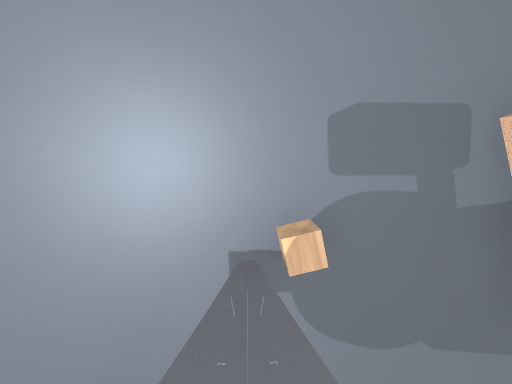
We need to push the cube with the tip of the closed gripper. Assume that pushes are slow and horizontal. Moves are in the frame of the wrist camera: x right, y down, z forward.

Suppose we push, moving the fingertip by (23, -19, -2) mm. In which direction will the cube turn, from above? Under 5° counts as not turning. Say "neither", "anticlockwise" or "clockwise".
clockwise
